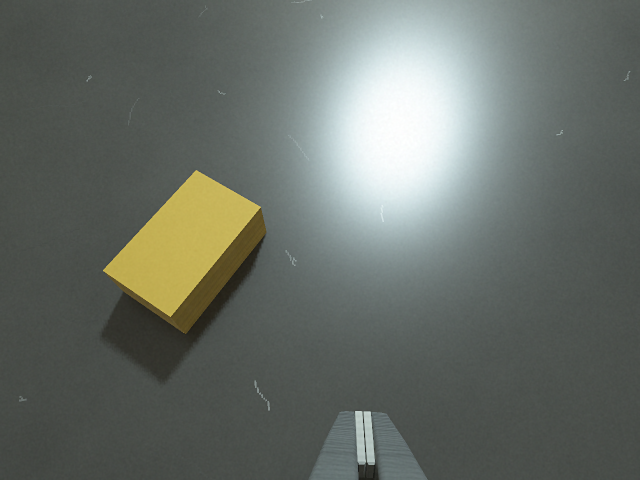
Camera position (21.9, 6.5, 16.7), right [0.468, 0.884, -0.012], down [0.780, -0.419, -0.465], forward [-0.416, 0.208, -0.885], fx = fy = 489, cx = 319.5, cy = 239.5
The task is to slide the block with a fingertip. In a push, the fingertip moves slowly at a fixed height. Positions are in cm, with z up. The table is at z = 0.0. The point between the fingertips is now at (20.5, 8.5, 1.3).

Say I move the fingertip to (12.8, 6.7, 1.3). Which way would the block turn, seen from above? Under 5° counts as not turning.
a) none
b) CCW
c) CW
b
